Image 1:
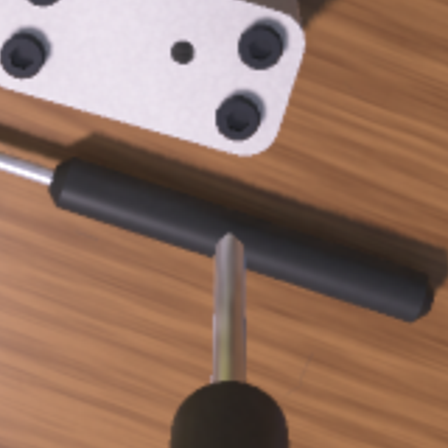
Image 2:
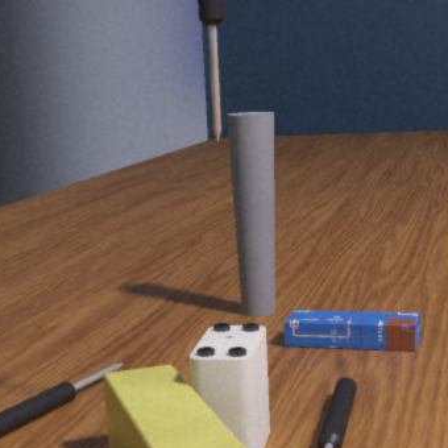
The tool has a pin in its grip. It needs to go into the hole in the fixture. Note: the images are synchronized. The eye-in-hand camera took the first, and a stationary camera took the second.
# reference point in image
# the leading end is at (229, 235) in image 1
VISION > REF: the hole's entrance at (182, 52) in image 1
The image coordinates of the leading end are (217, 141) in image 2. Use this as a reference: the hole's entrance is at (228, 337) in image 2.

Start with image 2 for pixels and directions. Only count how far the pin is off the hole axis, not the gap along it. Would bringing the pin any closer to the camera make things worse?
No

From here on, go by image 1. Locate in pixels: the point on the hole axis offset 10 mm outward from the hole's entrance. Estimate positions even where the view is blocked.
(180, 73)

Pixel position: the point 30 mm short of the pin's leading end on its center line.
(229, 386)

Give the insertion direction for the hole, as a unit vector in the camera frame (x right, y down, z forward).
[0.00, -0.22, 0.98]

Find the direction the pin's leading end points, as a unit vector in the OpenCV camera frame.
[0.00, -0.22, 0.98]

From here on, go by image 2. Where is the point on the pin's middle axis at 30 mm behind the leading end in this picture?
(213, 43)

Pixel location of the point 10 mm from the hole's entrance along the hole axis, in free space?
(226, 307)

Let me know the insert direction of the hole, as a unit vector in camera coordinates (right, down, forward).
[0.05, 0.97, 0.24]

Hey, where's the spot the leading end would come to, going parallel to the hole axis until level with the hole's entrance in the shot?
(227, 332)

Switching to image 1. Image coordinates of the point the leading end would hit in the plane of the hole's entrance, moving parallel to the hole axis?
(229, 55)

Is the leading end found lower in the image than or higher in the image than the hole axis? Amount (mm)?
lower, 0.4 mm
